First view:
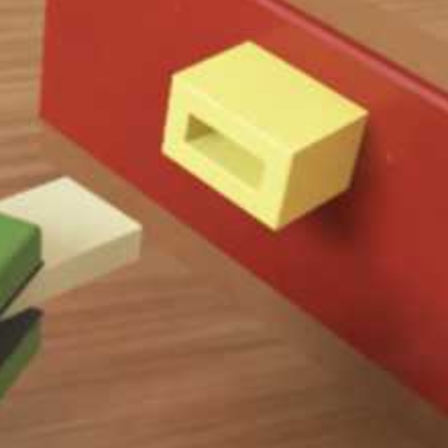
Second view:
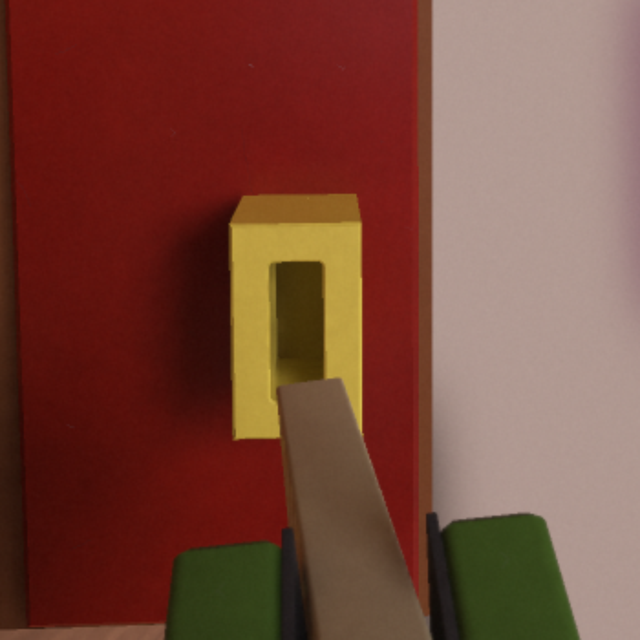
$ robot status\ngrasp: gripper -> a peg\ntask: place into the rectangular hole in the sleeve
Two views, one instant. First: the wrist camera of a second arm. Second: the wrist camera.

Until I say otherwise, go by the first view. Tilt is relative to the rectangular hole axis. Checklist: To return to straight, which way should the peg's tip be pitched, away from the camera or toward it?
The tip should be pitched 5° toward the camera.
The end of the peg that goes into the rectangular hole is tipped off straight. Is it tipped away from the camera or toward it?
away
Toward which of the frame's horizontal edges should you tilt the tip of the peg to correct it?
Toward the top edge
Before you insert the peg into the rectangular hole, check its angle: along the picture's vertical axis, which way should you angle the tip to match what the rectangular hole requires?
Up
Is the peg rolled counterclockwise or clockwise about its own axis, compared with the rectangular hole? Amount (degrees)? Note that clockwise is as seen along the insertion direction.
4° counterclockwise
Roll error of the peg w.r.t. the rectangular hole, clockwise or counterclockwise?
counterclockwise
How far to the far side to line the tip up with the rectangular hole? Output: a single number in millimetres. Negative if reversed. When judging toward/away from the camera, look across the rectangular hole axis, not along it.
4.0
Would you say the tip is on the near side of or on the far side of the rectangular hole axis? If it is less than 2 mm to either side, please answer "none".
near side
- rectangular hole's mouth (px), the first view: (222, 153)
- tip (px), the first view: (100, 217)
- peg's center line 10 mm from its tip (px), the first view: (52, 237)
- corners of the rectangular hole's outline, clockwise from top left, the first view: (188, 112), (264, 162), (258, 194), (183, 143)
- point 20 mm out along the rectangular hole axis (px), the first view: (139, 196)
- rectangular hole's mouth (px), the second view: (296, 332)
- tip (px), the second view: (317, 472)
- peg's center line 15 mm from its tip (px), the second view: (337, 563)
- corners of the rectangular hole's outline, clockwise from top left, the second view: (268, 262), (322, 261), (324, 401), (270, 402)
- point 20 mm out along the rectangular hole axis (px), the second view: (290, 395)
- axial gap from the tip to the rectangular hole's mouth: 31.3 mm
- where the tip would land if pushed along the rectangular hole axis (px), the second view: (320, 353)
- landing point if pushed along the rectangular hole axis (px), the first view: (237, 147)
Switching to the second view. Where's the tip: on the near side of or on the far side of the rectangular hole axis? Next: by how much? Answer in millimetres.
2.6 mm to the far side
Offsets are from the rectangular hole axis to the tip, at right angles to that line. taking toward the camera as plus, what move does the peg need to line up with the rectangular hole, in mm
+2.6 mm
